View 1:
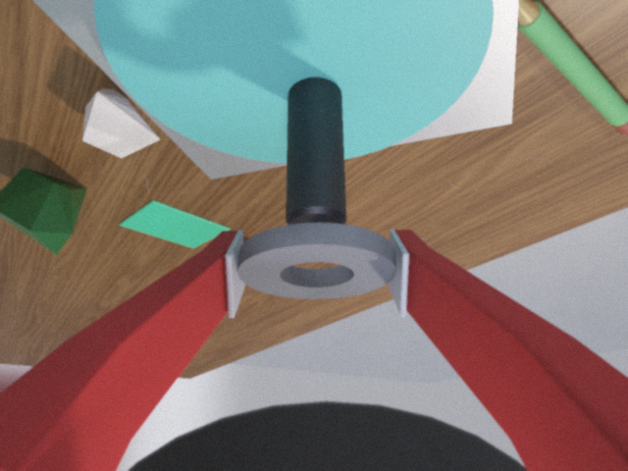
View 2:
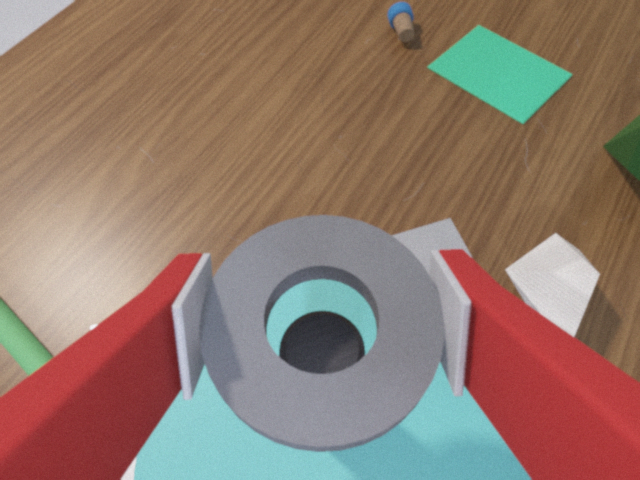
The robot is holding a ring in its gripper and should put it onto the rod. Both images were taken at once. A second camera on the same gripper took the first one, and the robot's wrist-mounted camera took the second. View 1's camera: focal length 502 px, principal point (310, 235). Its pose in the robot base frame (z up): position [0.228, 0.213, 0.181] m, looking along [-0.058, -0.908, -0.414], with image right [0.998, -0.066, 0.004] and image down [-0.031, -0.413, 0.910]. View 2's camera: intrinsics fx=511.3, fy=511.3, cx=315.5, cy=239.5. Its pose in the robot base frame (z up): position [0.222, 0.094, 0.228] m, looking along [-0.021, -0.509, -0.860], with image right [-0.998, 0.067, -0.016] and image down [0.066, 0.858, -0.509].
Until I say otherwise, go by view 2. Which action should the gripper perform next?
It's lined up and straight, so push it straight on.
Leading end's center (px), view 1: (316, 255)
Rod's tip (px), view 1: (316, 225)
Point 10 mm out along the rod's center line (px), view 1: (316, 251)
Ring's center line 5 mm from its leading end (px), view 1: (316, 269)
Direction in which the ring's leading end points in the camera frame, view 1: [0.00, -0.91, 0.41]
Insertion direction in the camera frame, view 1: [0.00, -0.91, 0.41]
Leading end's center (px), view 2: (321, 328)
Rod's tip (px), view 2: (322, 348)
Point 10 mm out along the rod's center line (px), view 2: (321, 334)
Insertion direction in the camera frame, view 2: [0.02, 0.51, 0.86]
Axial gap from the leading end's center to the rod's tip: 11 mm
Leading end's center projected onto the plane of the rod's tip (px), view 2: (321, 345)
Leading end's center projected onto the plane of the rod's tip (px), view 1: (316, 226)
